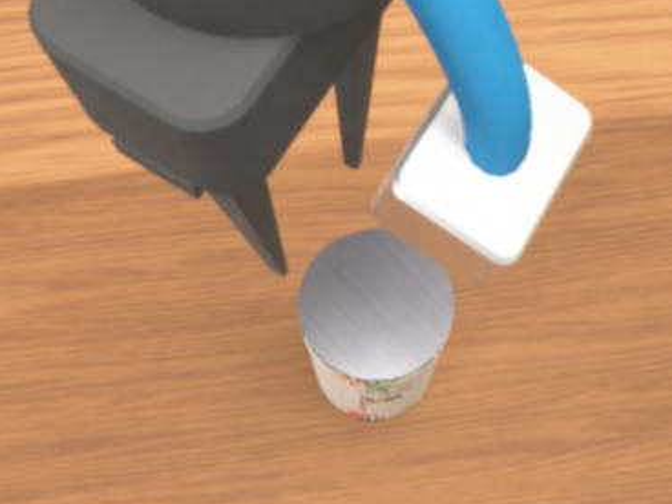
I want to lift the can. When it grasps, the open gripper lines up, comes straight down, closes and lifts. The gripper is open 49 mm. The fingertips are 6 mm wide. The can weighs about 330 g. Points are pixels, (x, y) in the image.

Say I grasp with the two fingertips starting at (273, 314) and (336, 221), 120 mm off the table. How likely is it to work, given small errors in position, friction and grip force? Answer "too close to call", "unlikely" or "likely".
unlikely
